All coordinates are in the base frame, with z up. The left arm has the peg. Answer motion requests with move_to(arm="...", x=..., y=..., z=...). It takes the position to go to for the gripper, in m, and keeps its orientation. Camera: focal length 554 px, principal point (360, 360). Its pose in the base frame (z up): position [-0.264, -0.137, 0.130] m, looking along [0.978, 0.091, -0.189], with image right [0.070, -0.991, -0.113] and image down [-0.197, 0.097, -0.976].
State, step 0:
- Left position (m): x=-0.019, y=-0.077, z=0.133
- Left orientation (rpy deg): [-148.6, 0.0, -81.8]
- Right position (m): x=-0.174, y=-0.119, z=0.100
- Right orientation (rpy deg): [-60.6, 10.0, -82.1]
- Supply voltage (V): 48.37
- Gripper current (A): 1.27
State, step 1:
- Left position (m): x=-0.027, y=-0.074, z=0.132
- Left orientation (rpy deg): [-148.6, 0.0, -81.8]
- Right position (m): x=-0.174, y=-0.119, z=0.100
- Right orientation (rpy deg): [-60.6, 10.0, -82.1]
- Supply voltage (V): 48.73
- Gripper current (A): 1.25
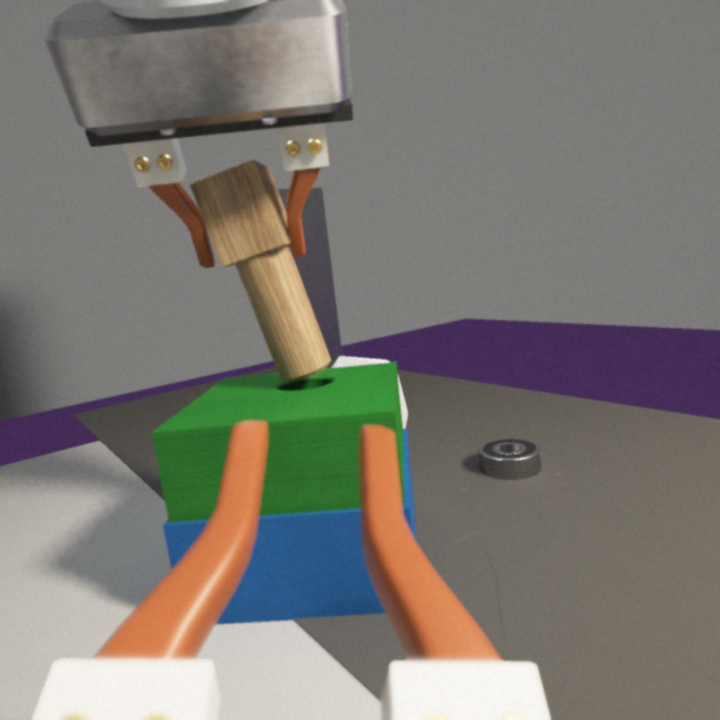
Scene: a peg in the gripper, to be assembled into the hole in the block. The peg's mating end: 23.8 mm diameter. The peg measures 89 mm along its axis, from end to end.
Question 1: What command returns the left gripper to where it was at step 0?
move_to(arm="left", x=-0.019, y=-0.077, z=0.133)
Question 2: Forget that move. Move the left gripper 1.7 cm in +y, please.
move_to(arm="left", x=-0.027, y=-0.057, z=0.132)
